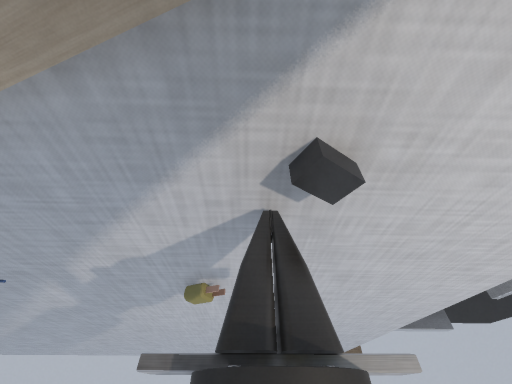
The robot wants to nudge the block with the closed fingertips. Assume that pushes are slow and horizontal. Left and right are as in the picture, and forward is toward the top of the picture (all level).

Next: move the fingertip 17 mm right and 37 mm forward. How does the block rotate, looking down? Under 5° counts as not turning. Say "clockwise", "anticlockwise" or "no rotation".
clockwise
